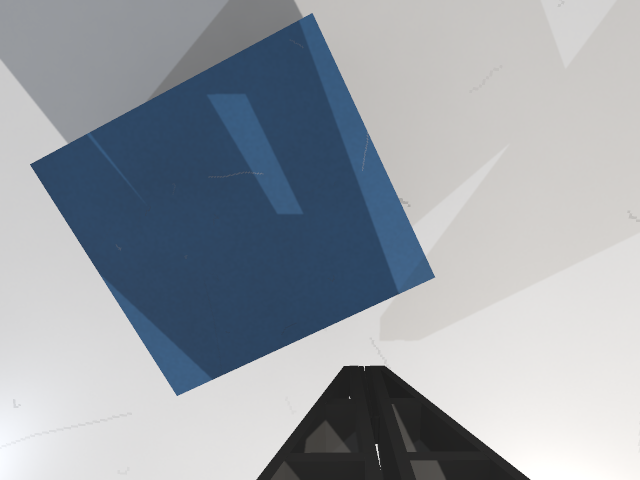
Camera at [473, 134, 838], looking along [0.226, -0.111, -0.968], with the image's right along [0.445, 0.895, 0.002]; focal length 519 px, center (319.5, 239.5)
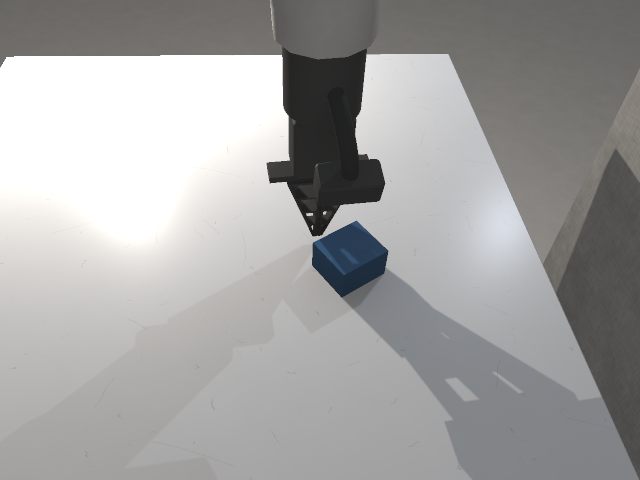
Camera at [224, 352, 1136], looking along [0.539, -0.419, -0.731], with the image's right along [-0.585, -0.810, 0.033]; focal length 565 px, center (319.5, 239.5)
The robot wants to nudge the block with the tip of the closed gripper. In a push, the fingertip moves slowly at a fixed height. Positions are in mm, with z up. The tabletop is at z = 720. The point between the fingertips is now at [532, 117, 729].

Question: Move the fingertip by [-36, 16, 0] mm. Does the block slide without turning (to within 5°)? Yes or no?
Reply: No

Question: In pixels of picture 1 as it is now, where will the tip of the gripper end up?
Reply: [358, 209]

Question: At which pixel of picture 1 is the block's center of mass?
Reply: [250, 204]
